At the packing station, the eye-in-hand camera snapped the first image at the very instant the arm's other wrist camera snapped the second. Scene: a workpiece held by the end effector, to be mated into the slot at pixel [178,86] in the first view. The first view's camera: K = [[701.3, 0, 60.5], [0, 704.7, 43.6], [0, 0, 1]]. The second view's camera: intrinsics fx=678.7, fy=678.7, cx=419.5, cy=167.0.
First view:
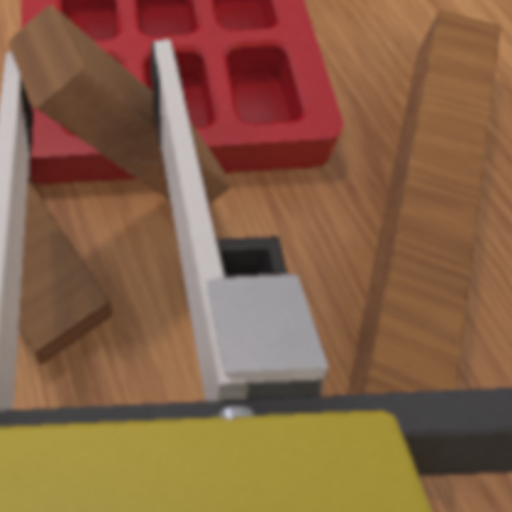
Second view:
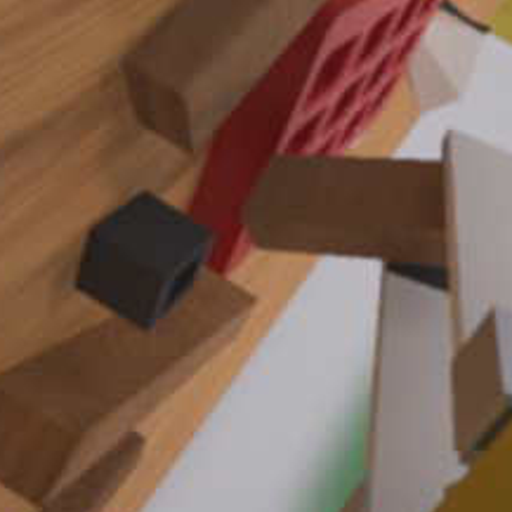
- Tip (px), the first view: [192, 169]
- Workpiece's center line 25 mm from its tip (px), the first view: [147, 134]
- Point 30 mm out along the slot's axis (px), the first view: [183, 26]
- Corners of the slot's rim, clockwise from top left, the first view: [142, 51], [203, 47], [217, 124], [152, 128]
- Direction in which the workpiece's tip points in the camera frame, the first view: [0.60, 0.48, 0.64]
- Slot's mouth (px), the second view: [301, 144]
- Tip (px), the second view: [266, 200]
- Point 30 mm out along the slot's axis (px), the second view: [382, 193]
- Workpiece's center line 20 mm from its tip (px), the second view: [334, 204]
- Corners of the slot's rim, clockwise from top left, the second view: [290, 137], [331, 102], [310, 149], [268, 189]
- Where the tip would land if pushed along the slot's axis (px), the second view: [248, 189]
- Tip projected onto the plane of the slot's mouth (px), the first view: [191, 179]
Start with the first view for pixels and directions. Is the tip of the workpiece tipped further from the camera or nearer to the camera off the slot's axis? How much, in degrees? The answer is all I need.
8° further
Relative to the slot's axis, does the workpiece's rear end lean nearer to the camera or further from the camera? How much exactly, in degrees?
8° nearer
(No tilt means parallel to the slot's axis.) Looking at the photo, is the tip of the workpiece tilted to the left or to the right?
To the right.
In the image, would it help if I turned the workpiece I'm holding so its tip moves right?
No
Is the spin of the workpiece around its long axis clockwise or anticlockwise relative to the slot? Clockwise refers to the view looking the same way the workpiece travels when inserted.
Anticlockwise
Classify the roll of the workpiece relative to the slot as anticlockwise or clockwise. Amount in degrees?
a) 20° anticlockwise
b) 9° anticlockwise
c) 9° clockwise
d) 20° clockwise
a
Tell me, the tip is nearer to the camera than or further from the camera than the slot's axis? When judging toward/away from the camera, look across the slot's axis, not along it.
Nearer
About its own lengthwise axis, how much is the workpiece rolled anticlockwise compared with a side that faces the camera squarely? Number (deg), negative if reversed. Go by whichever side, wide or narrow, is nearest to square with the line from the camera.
-18
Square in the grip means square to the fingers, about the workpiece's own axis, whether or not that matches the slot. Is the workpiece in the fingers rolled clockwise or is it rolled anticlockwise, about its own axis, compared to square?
Anticlockwise
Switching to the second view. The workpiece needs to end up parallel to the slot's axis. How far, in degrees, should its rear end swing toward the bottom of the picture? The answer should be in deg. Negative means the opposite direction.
25
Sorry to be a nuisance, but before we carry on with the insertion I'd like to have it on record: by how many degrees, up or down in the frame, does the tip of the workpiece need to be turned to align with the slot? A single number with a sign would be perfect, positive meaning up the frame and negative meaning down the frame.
+25°
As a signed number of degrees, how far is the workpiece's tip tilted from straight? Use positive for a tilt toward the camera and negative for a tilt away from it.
-20°
